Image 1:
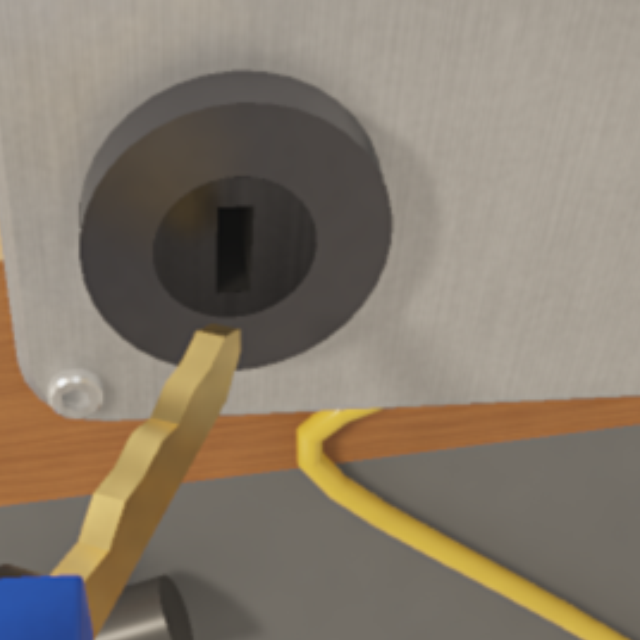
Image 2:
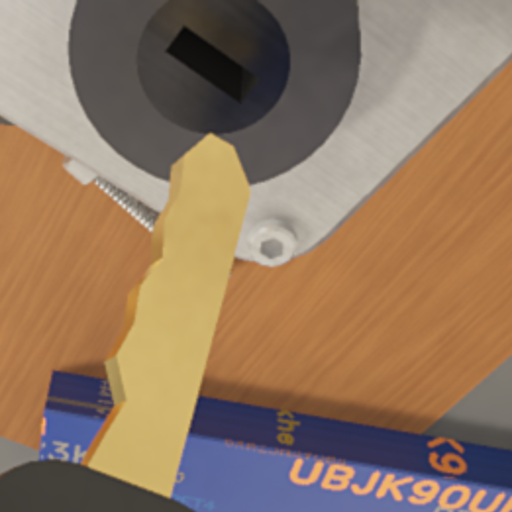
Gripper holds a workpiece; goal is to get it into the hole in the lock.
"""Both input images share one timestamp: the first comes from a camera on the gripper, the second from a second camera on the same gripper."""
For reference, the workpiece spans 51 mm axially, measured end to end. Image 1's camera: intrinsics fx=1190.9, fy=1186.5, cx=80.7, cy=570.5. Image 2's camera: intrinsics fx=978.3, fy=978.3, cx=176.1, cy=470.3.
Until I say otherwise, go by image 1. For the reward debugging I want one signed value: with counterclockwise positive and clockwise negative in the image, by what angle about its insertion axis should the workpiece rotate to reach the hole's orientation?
-2°
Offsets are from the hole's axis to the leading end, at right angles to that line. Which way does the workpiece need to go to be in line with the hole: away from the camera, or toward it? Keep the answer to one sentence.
It needs to go toward the camera.
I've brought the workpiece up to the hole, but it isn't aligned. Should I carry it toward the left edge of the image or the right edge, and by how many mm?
The right edge, 1.5 mm
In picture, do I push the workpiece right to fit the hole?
Yes
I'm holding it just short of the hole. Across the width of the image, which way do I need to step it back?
To the right.
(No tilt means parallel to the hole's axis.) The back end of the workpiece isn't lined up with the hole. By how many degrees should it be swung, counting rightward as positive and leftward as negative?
+26°
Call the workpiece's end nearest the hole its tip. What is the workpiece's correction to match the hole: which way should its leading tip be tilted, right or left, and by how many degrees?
Left, 26 degrees
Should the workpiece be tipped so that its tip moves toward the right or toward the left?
Its tip should move toward the left.
